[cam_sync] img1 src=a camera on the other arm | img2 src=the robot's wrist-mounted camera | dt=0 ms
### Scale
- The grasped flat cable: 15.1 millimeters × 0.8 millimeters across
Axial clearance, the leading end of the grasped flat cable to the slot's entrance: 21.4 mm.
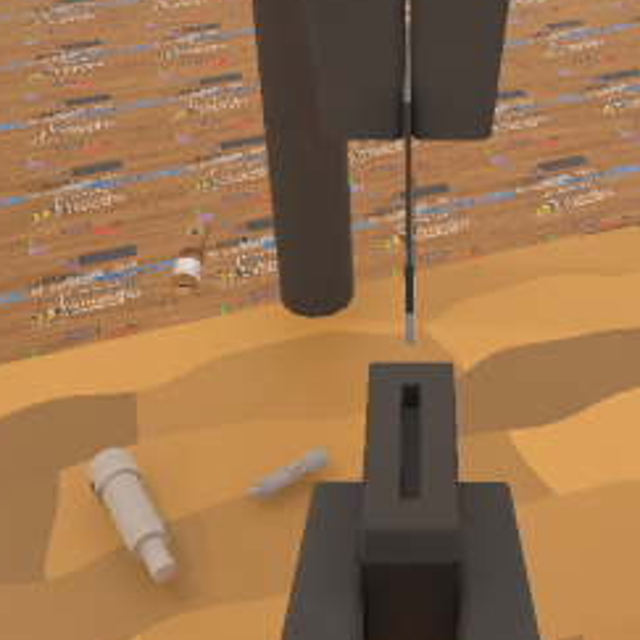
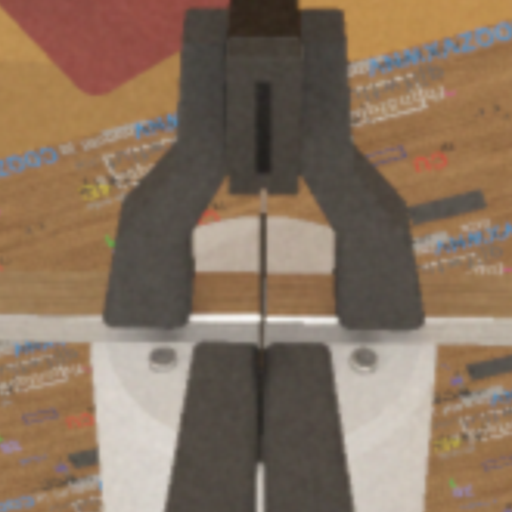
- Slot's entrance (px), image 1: (410, 437)
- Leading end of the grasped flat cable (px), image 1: (410, 293)
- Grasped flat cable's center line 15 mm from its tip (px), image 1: (409, 173)
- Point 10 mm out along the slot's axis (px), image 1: (410, 373)
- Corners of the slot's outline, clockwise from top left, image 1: (402, 384), (420, 384), (420, 496), (400, 496)
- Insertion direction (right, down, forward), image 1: [0.00, 0.86, 0.51]
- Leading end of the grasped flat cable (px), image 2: (263, 236)
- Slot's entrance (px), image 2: (263, 130)
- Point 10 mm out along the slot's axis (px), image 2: (263, 177)
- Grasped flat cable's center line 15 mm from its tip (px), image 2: (262, 328)
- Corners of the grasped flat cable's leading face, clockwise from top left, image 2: (260, 190), (266, 190), (266, 280), (260, 280)
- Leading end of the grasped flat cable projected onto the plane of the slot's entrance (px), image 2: (264, 130)
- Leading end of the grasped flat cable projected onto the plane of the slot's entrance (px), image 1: (411, 436)
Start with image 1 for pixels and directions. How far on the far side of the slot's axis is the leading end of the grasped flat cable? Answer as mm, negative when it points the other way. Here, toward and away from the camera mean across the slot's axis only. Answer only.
0.0
